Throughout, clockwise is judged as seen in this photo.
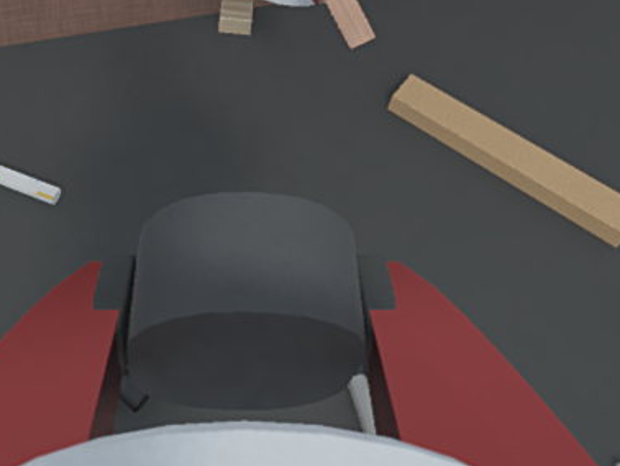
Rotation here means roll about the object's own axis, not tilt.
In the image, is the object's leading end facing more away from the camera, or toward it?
away
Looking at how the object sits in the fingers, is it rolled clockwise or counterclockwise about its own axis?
clockwise
